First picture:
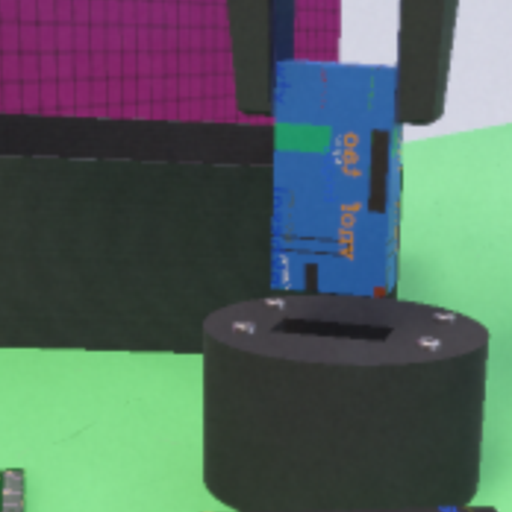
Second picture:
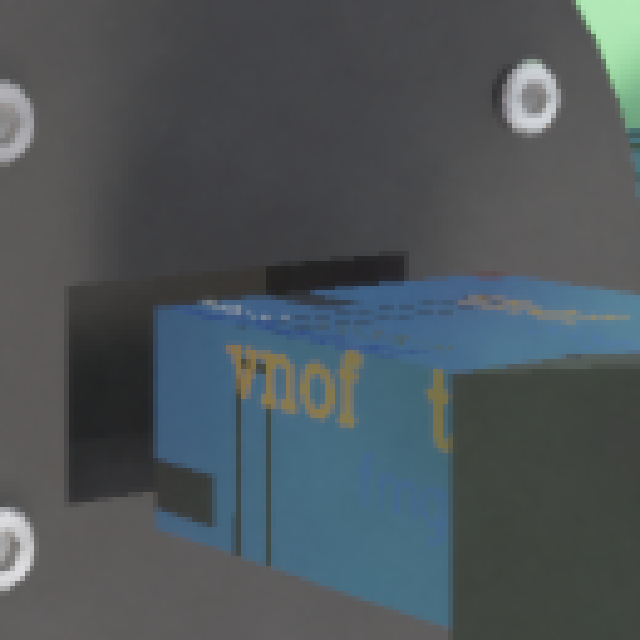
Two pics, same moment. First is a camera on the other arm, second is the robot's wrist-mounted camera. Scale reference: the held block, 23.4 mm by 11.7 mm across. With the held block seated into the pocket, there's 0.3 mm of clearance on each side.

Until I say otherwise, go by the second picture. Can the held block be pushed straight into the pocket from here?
Yes. It's lined up and straight, so push it straight in.
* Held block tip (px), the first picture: (333, 287)
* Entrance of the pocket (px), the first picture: (332, 329)
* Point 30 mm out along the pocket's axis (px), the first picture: (337, 185)
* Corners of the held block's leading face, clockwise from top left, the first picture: (271, 288), (286, 277), (394, 286), (384, 298)
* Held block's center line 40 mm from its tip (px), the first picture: (341, 89)
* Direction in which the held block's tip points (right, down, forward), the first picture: [-0.05, 0.96, 0.28]
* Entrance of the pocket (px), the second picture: (245, 372)
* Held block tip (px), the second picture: (331, 392)
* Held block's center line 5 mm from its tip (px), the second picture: (384, 404)
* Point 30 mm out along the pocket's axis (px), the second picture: (576, 448)
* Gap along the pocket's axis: 8.9 mm
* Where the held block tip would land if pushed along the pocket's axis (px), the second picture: (244, 372)
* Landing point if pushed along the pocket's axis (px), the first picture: (332, 329)
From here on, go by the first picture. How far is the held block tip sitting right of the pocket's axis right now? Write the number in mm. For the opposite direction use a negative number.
0.0
